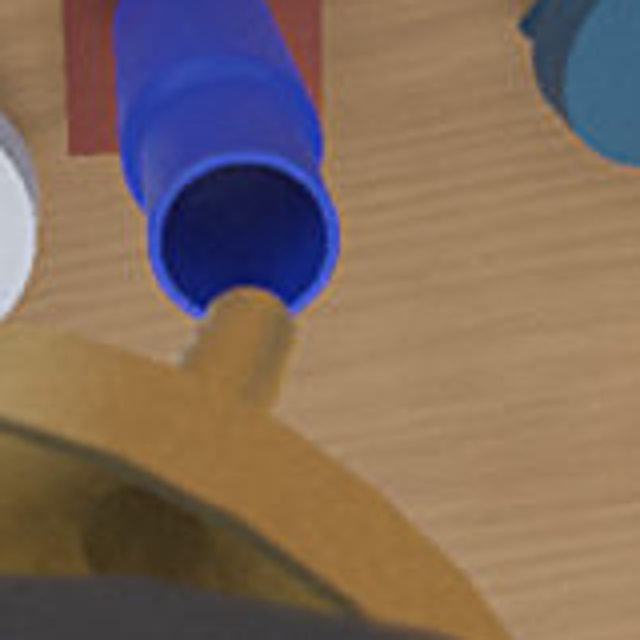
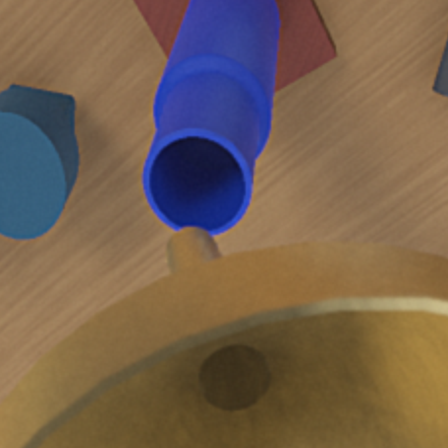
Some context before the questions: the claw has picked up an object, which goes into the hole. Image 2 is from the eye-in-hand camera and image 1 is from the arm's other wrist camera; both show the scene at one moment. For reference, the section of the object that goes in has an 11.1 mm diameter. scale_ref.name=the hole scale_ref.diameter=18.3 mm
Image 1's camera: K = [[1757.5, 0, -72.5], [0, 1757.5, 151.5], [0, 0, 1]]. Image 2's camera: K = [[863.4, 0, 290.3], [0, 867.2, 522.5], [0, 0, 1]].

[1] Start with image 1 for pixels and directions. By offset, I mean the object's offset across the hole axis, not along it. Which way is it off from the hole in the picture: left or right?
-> Left
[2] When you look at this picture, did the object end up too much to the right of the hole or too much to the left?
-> left
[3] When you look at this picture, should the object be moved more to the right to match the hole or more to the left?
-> right
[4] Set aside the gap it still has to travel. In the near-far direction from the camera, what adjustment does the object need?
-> Move it farther from the camera.
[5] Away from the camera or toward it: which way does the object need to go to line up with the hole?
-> away
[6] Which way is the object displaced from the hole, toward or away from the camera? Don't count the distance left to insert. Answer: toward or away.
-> toward
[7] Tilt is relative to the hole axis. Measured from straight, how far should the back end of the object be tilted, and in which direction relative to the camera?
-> 4.2°, away from the camera
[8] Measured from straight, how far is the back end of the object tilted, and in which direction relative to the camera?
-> 4.2°, toward the camera
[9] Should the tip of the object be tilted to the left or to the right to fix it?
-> The tip should be tilted to the left.
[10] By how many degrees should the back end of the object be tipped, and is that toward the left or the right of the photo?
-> 13.8°, toward the right.
